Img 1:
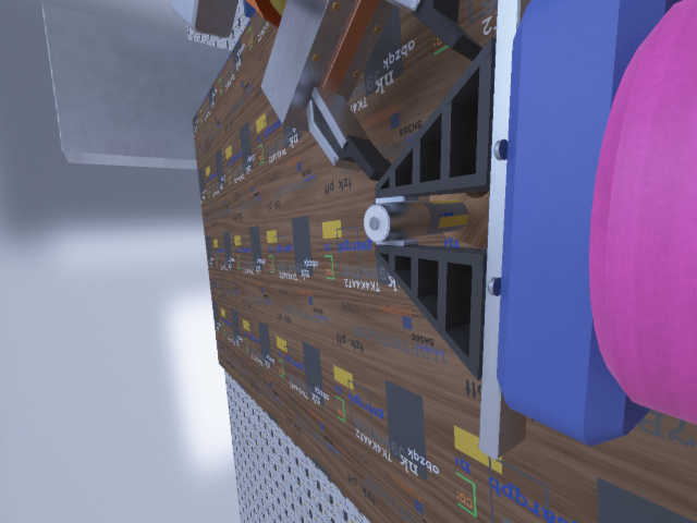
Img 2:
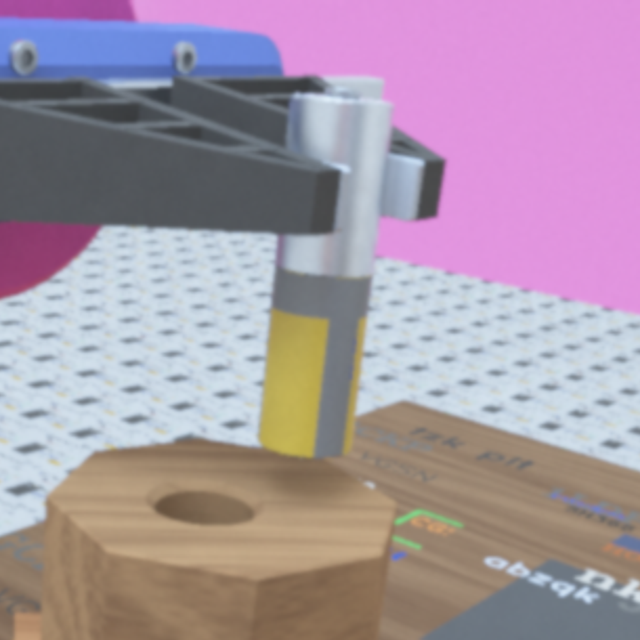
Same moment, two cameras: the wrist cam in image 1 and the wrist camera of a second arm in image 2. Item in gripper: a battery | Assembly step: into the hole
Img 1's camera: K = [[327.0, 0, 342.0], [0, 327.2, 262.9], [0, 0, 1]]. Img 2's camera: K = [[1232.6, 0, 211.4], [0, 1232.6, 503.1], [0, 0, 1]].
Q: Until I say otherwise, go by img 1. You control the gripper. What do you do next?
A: Tilt the battery's back end 2° away from the camera, pivoting on its tip. Move the battery 15.3 mm up in the image and 4.3 mm toward the camera. Then guide it straight in.
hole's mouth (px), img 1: (475, 181)
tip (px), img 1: (454, 215)
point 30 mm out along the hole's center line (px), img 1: (432, 179)
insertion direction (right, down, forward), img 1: [0.82, -0.11, 0.57]
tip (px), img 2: (303, 445)
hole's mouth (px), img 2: (205, 502)
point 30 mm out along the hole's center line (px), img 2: (222, 302)
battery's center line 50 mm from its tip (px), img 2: (342, 97)
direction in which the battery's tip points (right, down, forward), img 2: [-0.08, 0.94, 0.33]
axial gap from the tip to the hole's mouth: 7.5 mm
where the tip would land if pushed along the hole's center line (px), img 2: (298, 492)
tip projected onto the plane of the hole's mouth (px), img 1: (464, 215)
